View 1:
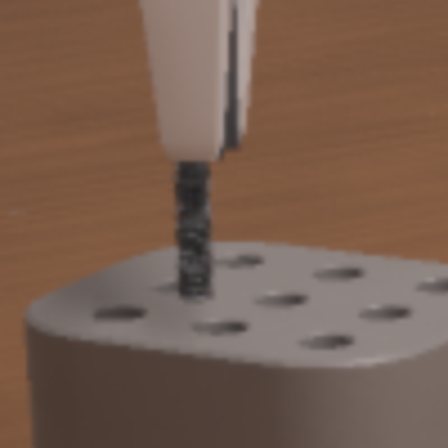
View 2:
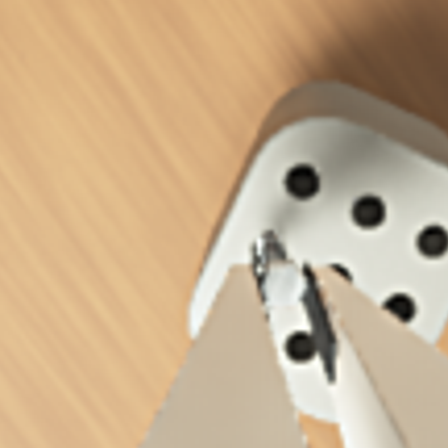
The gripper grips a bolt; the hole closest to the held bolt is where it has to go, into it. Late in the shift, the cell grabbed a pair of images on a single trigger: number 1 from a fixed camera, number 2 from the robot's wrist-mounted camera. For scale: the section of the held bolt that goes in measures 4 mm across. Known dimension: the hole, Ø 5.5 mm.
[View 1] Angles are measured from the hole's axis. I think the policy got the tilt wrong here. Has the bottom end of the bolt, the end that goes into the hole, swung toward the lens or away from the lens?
toward

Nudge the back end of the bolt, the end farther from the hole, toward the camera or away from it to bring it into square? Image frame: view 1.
Toward the camera

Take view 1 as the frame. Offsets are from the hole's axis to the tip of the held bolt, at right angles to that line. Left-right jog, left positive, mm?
-2.4 mm

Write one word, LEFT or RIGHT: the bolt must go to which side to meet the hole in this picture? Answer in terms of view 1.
RIGHT

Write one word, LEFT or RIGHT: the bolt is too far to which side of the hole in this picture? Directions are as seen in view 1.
LEFT
